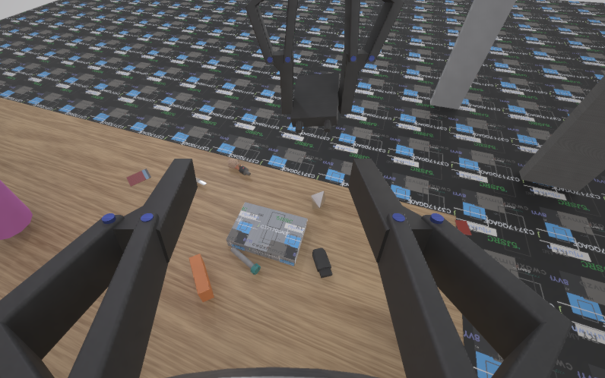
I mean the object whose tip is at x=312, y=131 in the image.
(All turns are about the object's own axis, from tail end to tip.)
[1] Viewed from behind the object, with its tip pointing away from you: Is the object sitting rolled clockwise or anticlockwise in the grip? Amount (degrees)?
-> clockwise, 11°
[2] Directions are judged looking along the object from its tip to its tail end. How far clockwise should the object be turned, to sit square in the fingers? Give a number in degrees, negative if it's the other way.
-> 11
